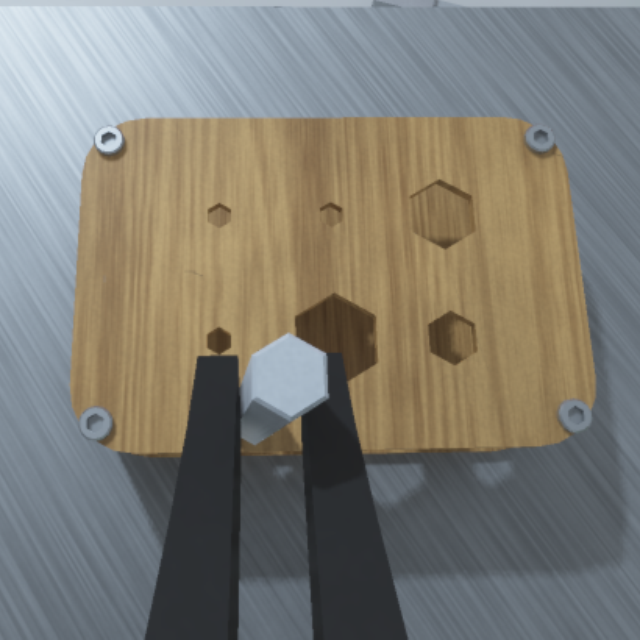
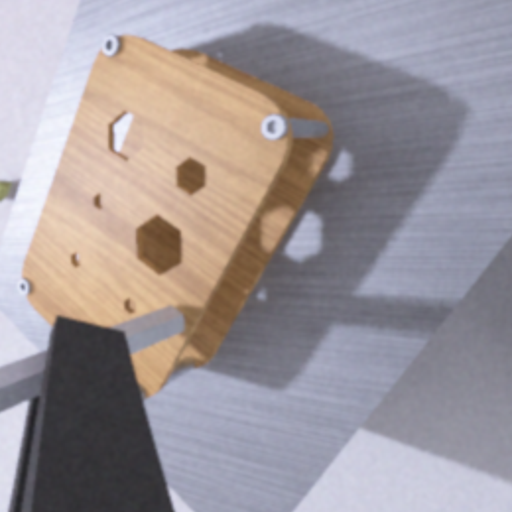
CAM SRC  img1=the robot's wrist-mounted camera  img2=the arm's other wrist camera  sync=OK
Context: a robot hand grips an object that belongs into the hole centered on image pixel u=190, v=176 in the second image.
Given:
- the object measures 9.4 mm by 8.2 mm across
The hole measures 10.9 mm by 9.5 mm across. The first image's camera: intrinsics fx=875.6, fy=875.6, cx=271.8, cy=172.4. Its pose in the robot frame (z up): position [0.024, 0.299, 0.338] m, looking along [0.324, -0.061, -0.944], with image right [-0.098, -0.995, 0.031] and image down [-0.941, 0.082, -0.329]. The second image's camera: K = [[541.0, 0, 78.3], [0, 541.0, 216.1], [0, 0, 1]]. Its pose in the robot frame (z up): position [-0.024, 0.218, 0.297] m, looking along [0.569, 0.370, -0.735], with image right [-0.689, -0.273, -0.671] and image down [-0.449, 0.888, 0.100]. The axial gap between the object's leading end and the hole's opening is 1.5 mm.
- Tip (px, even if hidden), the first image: [254, 419]
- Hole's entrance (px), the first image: [452, 337]
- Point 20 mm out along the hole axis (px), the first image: [478, 320]
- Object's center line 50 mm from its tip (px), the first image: [272, 397]
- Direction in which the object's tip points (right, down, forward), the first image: [-0.07, 0.33, 0.94]
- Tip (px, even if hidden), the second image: [172, 320]
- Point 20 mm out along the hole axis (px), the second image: [149, 179]
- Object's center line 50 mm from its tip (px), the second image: [54, 368]
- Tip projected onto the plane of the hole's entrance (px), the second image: [174, 319]
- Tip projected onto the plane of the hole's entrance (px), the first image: [254, 419]
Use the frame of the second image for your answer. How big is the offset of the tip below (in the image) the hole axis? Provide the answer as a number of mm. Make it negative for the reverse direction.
38
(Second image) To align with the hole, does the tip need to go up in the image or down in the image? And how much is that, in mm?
Up, 38 mm
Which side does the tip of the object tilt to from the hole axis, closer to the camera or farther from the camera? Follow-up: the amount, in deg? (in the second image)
Farther, 2 degrees
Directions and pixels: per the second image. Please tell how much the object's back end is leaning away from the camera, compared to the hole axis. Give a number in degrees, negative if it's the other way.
-2
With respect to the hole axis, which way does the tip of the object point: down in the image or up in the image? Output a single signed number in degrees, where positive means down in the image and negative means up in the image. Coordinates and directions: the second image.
1
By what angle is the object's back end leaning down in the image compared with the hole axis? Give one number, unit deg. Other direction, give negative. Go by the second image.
-1
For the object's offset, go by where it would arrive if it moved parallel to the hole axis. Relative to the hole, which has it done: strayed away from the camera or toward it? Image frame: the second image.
away
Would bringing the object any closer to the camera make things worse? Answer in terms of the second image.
No
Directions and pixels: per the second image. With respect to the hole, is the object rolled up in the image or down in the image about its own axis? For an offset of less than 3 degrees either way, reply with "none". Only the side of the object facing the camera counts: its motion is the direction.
none
